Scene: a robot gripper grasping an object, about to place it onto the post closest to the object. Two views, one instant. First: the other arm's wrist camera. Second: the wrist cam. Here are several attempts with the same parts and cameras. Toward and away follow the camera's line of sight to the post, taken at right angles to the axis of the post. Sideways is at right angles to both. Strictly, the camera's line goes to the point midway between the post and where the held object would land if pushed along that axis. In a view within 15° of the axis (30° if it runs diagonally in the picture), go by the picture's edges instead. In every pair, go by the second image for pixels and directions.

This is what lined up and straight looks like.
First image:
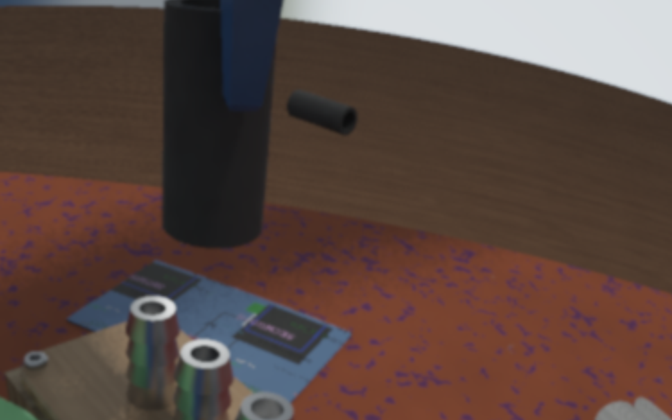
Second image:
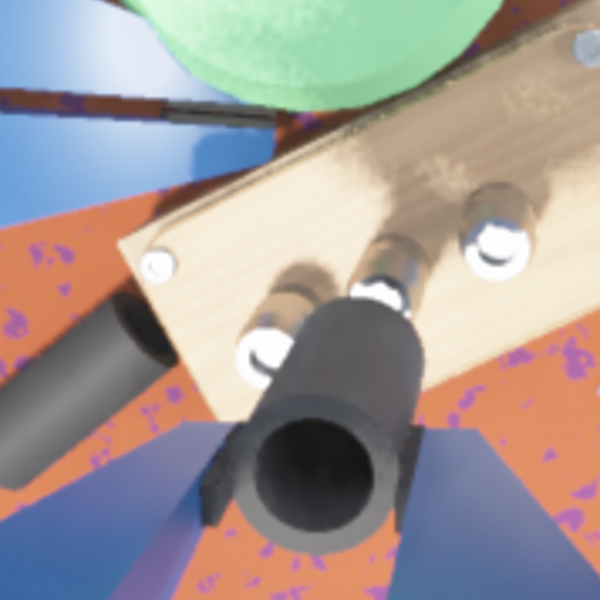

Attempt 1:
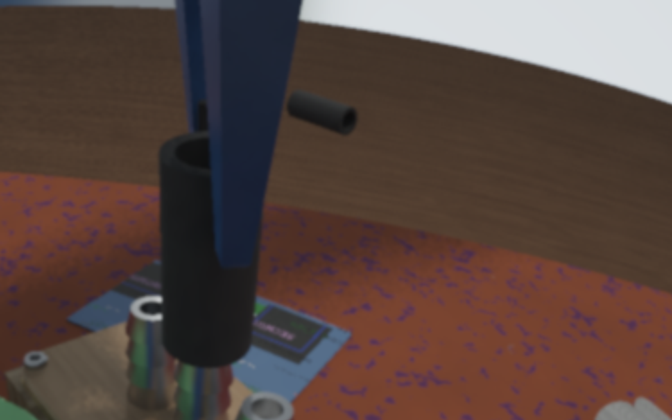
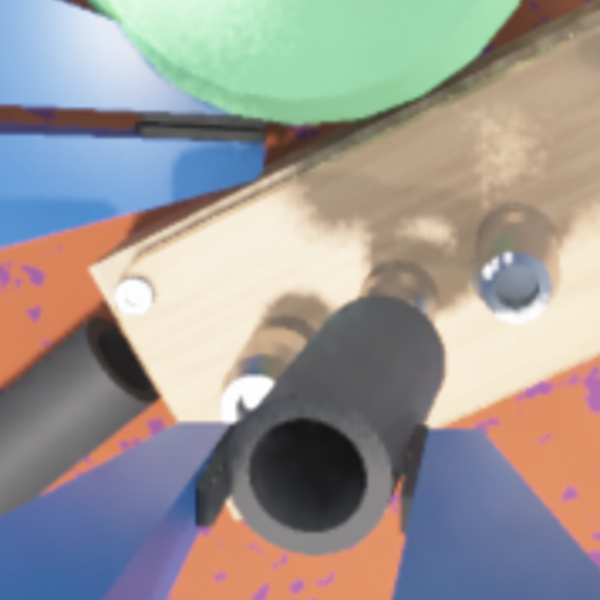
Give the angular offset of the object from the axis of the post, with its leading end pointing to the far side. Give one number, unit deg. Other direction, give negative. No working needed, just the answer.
0
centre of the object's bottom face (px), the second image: [381, 359]
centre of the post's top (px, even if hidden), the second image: [383, 349]
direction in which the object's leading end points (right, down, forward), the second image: [0.16, -0.21, 0.96]
